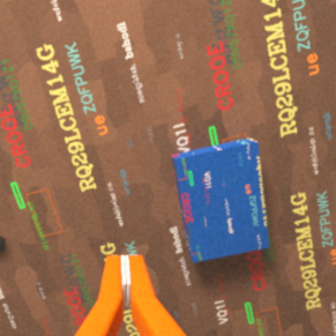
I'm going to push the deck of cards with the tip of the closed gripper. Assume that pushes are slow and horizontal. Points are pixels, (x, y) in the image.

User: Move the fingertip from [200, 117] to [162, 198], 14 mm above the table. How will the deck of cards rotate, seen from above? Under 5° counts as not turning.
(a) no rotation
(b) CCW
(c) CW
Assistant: b

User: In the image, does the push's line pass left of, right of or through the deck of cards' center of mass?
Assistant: Left of it

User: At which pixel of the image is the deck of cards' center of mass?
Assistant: [220, 201]
